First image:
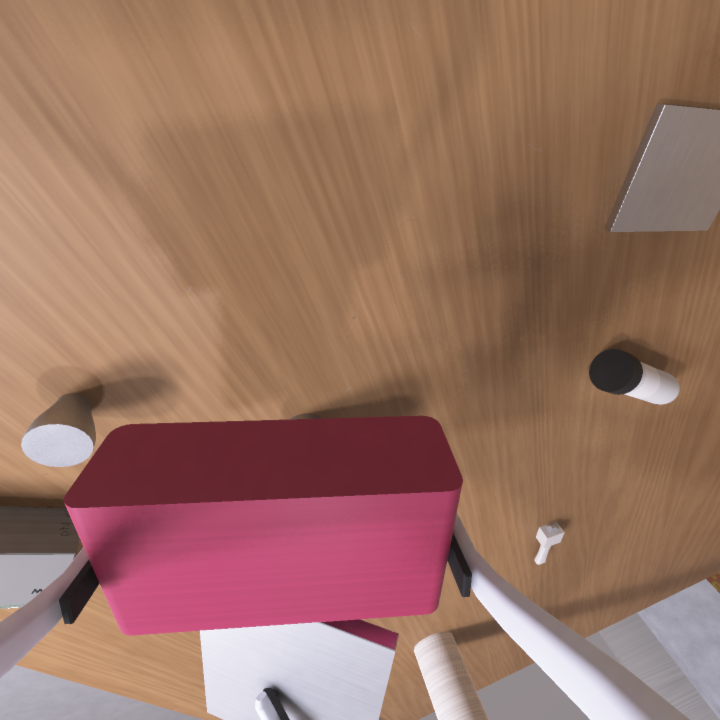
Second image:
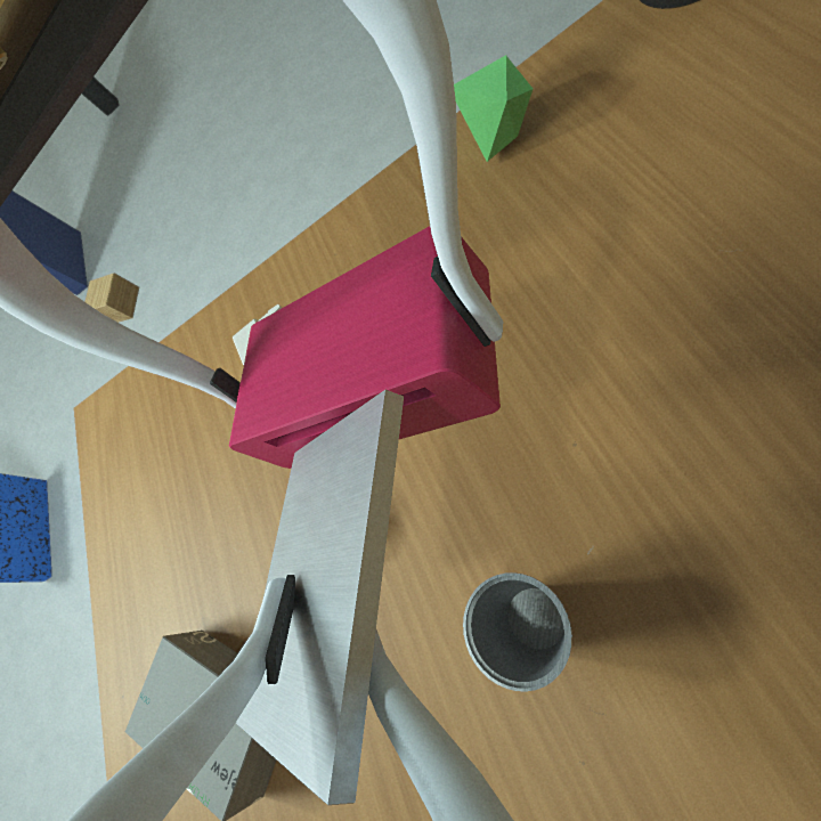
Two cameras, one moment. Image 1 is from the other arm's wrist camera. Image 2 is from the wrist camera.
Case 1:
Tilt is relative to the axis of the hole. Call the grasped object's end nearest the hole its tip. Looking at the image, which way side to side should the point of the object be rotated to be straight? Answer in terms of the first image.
Left
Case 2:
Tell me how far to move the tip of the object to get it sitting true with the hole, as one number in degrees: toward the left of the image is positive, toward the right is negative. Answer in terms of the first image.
5°
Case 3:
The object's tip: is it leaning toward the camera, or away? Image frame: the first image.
away
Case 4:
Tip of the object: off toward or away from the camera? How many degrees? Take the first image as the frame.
Away, 2°
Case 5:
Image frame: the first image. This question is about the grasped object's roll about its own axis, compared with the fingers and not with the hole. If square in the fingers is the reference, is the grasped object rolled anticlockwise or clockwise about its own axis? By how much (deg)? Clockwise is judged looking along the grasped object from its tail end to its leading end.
clockwise, 28°
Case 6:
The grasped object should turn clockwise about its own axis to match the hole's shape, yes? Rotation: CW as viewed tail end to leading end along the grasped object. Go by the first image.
yes
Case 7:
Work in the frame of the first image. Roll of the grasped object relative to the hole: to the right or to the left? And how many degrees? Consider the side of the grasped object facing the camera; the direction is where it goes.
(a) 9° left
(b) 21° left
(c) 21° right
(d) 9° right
b
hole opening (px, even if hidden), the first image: (293, 598)
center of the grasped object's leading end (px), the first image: (293, 603)
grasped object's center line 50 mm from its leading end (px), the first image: (287, 700)
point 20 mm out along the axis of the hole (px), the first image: (296, 638)
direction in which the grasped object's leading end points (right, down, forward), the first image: [0.11, -0.90, -0.43]
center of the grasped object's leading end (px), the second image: (340, 428)
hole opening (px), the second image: (340, 421)
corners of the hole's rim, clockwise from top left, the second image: (263, 441), (424, 387), (436, 395), (277, 447)
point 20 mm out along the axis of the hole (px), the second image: (335, 491)
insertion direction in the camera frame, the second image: [0.01, -0.90, 0.44]
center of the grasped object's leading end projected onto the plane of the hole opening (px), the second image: (340, 421)
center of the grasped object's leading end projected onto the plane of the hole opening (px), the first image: (292, 598)
